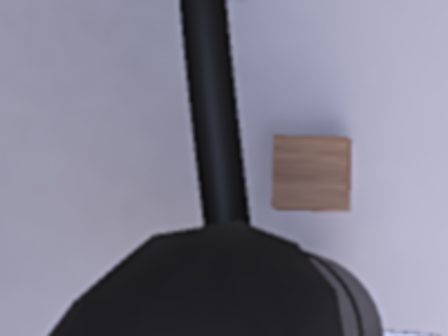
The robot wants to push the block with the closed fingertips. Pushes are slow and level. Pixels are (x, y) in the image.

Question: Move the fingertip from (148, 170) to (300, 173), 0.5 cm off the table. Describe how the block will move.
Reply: It slides along with almost no turn.
